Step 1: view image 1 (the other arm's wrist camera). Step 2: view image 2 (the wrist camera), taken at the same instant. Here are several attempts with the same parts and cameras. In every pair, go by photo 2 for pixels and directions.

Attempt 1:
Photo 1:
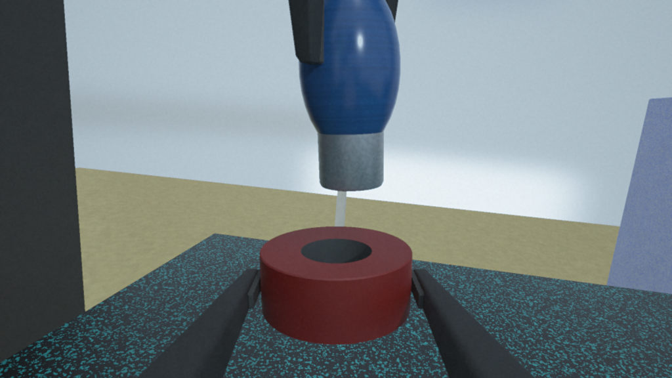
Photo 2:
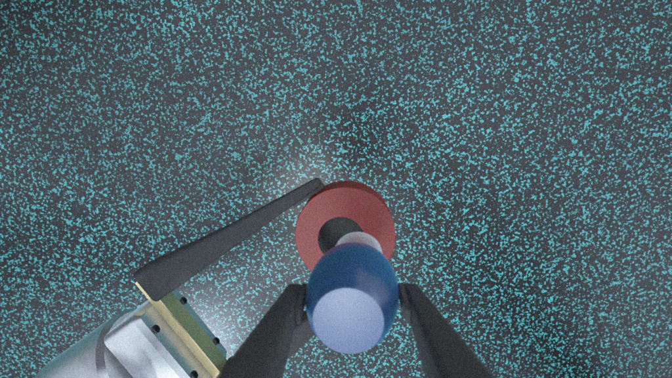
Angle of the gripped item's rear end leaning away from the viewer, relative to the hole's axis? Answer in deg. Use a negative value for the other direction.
0
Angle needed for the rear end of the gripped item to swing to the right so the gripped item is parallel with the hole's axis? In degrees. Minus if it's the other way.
3
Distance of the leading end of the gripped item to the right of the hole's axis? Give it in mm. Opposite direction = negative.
9.0
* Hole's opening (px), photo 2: (341, 239)
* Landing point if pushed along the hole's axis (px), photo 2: (358, 240)

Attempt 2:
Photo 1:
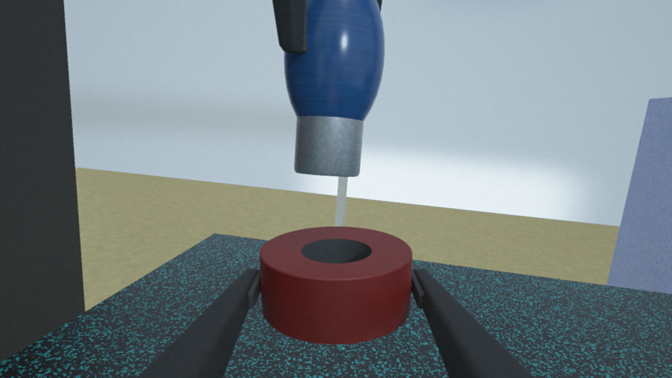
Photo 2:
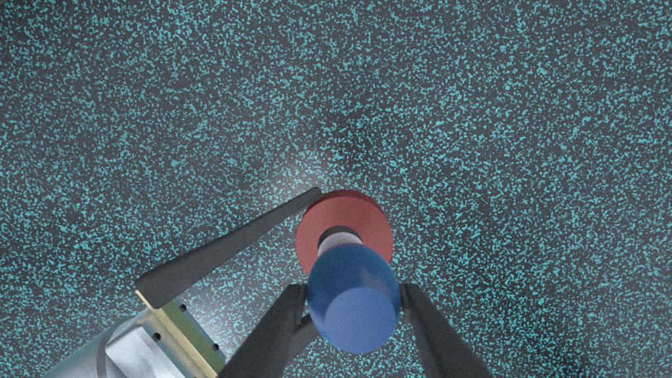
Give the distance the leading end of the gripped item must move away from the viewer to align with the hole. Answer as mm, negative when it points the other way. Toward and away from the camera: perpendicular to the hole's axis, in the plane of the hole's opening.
5.1
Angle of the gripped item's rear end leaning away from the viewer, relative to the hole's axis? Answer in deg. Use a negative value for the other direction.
-1
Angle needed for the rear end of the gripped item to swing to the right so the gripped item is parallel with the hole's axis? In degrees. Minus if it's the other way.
-7
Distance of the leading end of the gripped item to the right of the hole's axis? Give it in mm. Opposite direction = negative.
1.0
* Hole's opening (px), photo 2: (340, 247)
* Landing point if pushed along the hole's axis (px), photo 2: (342, 238)

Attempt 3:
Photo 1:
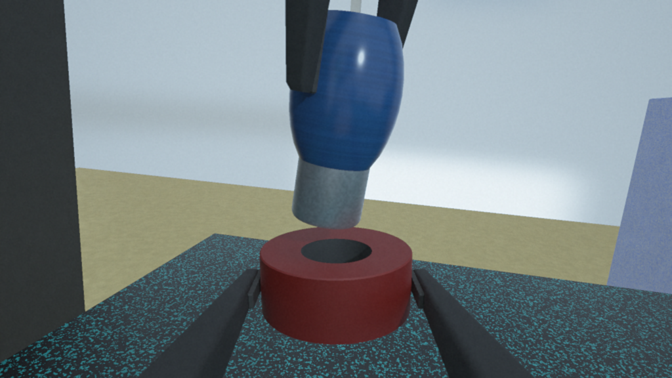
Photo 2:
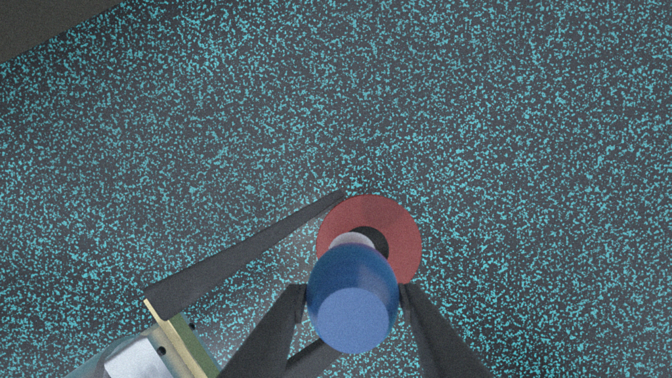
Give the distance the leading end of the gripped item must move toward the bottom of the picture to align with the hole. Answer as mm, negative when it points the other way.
0.0
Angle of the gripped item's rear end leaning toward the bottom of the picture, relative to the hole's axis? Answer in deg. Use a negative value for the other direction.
10
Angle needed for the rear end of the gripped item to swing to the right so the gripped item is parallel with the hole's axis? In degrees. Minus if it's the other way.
-2
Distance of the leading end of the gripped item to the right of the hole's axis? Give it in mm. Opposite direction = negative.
-6.0
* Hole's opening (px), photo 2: (364, 250)
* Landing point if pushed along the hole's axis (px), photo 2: (352, 250)
